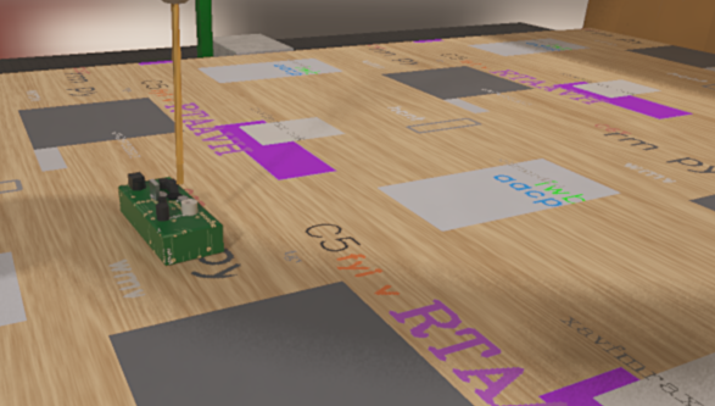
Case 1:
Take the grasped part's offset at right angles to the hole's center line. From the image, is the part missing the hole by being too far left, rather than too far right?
Yes
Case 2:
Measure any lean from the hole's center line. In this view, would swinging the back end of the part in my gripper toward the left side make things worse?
No
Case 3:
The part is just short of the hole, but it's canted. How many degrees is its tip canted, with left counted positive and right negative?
+2°
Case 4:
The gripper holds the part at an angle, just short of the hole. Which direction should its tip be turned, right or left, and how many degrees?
Right, 2 degrees
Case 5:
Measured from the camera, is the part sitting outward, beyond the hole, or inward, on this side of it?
Outward
